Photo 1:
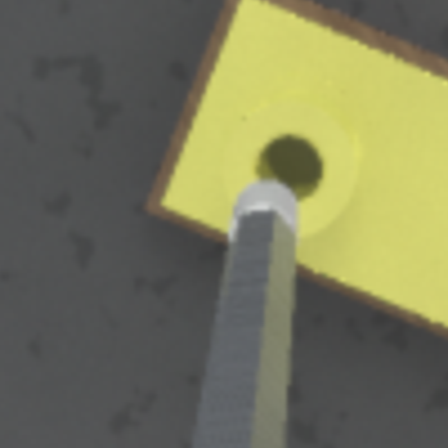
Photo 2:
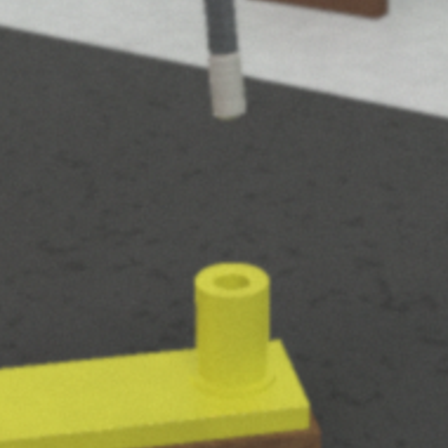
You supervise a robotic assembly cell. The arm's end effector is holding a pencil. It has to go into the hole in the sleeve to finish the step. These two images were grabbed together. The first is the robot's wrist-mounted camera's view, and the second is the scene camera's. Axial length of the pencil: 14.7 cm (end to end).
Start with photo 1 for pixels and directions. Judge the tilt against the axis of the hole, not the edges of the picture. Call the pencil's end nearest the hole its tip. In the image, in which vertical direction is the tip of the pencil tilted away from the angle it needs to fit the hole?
Up
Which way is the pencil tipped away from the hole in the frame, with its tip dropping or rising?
rising
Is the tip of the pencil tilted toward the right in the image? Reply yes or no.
no
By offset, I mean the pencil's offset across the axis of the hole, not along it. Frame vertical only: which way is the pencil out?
Toward the bottom
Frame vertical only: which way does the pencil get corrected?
Toward the top
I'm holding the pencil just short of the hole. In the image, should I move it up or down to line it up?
up
